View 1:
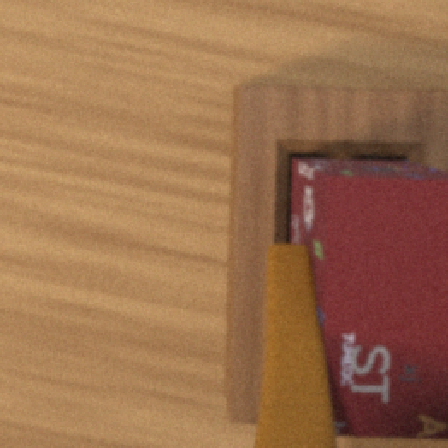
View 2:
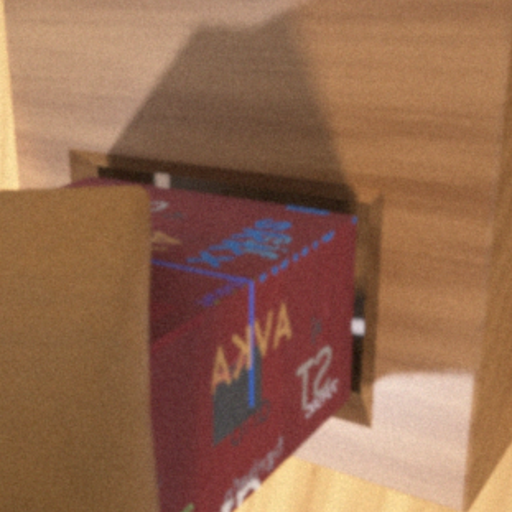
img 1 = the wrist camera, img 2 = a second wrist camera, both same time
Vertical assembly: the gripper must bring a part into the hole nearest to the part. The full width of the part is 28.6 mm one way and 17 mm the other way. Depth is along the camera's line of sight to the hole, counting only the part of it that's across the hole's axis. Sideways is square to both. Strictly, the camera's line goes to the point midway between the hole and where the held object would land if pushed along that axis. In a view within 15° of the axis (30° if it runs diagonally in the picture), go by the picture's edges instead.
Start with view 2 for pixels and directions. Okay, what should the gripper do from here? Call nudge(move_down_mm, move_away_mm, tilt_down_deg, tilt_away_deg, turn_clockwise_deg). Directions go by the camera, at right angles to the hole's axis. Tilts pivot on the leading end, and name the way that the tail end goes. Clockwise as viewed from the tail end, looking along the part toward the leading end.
nudge(-0.3, 0.3, 0, 0, 0)
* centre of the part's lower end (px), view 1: (347,257)
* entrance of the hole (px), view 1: (348,254)
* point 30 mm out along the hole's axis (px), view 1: (392,295)
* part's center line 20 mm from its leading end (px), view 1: (374,282)
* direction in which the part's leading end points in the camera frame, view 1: [0.01, 0.01, 1.00]
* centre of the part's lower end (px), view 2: (212,280)
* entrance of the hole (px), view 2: (209,278)
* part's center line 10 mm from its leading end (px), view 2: (150,316)
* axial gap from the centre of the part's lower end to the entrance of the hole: 0.02 cm
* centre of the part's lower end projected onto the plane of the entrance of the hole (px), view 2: (213,279)
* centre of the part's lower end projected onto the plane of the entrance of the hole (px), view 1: (347,257)

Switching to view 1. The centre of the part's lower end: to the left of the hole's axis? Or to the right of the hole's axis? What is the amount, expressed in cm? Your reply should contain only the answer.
left, 0.01 cm

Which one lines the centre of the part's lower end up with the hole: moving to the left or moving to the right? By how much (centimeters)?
right, 0.01 cm
